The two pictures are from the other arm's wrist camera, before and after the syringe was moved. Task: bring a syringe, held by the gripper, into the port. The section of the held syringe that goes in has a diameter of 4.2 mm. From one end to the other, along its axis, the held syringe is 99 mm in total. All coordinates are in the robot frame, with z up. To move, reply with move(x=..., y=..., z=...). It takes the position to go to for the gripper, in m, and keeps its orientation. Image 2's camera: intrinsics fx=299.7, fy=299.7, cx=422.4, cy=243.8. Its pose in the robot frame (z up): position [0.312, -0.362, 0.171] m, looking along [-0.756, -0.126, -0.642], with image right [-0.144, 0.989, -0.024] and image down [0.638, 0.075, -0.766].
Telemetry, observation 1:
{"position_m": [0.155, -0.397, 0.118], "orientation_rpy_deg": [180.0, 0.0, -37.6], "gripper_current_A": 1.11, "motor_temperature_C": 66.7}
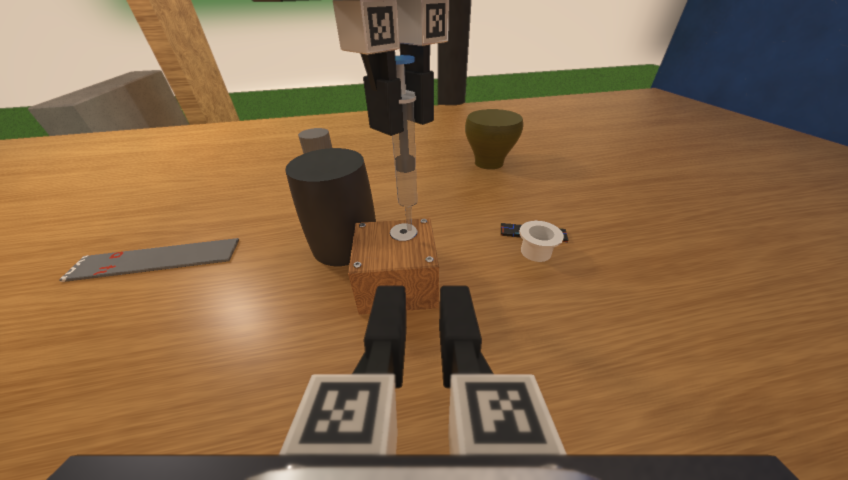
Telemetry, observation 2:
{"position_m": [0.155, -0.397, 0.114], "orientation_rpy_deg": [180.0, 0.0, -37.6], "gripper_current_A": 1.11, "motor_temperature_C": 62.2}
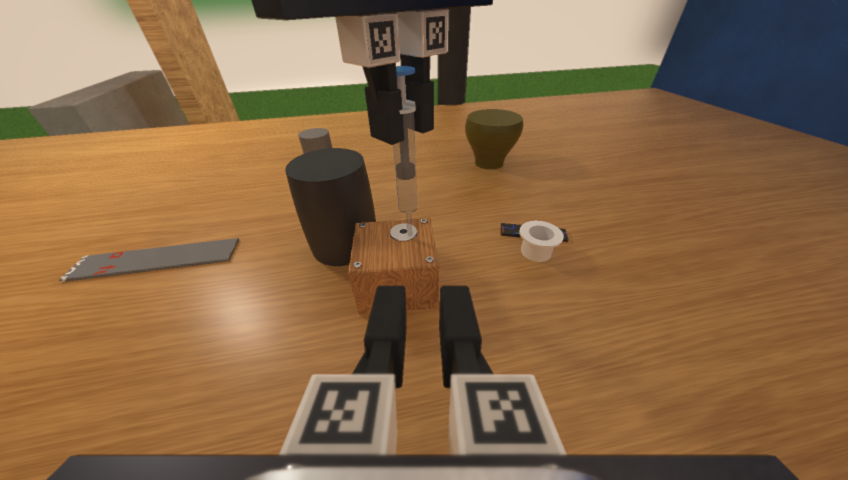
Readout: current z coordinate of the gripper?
0.114 m
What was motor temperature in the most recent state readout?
62.2 C
